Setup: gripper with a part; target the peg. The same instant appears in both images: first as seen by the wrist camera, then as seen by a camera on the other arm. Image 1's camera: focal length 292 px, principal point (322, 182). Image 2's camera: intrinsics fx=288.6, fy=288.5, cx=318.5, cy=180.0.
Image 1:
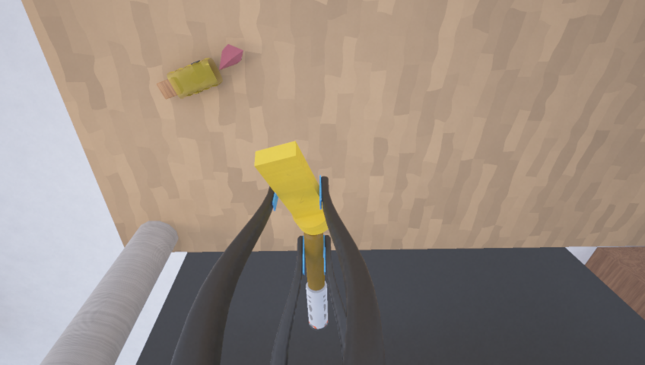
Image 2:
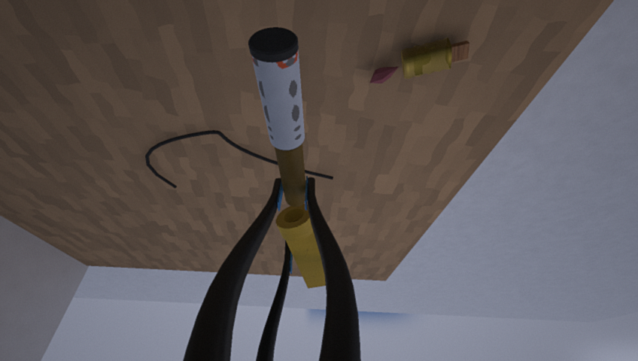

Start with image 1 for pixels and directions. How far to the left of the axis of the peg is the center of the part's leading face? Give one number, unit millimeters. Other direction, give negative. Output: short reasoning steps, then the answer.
Leading end at (316, 217), peg at (313, 231)
Gap along the axis ≈ 14.9 mm
Pushed straight on, it lands at (317, 234)
Its miss has a component of 3.7 px to the right
Scale that way ≈ 1.46 px/mm
Offset = 3.7 / 1.46 = 2.5 mm
Answer: -2.5

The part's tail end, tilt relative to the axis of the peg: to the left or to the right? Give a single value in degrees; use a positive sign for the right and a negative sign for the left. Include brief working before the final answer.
Leading end at (316, 217)
50 mm back along its center line: (287, 173)
If it were straight, that would be at (312, 146)
The difference has a component of 25.4 px to the left
At about 1.85 px/mm, that's 25.4 / 1.85 = 13.7 mm
Its tail end leans asin(13.7 / 50) = 16° that way, so its leading end points to the right
Answer: -16

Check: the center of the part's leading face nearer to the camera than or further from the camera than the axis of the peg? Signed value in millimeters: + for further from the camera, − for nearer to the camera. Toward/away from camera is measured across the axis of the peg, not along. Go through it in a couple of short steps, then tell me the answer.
Image 1: leading end at (316, 217), peg at (313, 231)
Image 2: leading end at (293, 215), peg at (296, 198)
Let g be the gap along the axis, d the offset away from image 1's camera, and s the offset to the right in image 1
s ≈ 2.5 mm
In image 1 it looks 9.1 mm out along the axis: 0.77 g + 0.64 d - 0.01 s = 9.1
In image 2 it looks 10.5 mm out along the axis: 0.53 g - 0.83 d - 0.16 s = 10.5
Solving: g = 14.9 mm, d = -3.6 mm
Answer: -3.6

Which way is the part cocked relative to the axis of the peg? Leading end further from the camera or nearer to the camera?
Further
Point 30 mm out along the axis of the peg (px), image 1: (311, 194)
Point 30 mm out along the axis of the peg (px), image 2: (299, 221)
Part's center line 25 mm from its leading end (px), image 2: (305, 242)
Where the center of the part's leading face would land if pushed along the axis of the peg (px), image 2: (291, 203)

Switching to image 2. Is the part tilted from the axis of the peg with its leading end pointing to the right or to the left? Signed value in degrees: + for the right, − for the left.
-11

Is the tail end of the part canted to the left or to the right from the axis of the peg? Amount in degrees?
11° right
